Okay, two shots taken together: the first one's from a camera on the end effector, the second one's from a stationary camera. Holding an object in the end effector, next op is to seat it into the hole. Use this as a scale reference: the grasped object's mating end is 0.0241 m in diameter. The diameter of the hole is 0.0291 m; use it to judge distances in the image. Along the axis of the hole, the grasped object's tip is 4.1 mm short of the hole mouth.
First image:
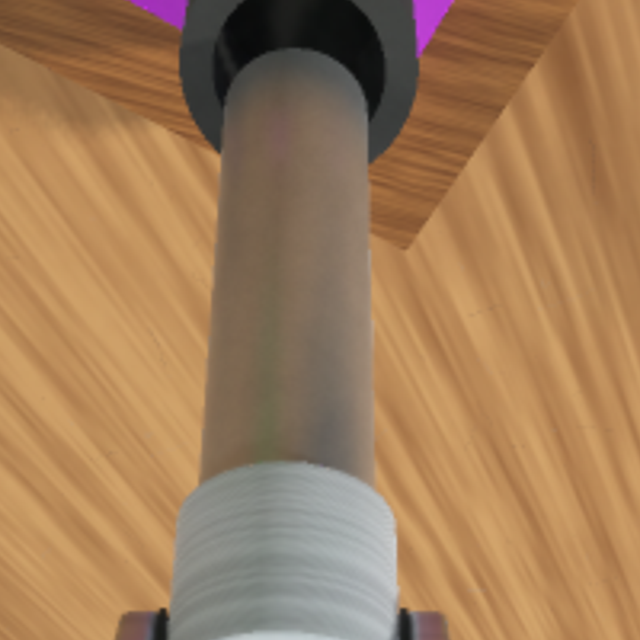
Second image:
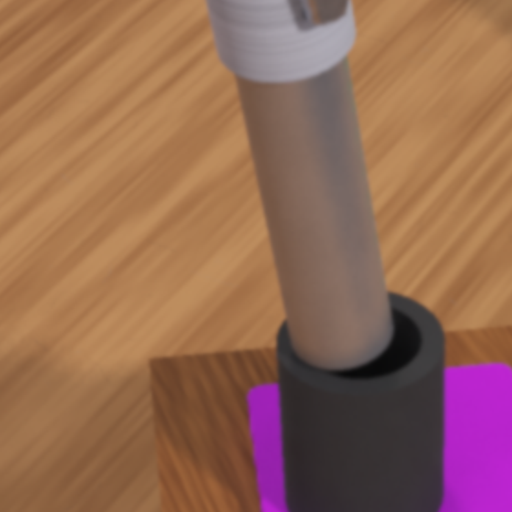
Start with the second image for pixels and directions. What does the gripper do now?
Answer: Swing the object's rear end 6° right and 5° away from the camera, pivoting on its tip. Shift the object 4.4 mm right and 2.4 mm away from the camera. Then slide it straight in.
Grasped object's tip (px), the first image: [295, 116]
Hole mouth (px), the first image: [299, 74]
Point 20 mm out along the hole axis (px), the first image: [296, 137]
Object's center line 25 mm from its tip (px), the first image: [293, 218]
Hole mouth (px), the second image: [360, 340]
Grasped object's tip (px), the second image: [342, 333]
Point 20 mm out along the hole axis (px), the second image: [359, 273]
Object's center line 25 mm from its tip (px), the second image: [327, 254]
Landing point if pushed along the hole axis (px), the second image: [342, 346]
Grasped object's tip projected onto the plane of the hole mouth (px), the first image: [296, 103]
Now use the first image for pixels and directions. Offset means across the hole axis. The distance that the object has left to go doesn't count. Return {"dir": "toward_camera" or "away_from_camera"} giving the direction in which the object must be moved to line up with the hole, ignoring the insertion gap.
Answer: {"dir": "toward_camera"}
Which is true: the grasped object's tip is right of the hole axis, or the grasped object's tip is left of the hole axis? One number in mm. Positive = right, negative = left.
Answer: -0.3
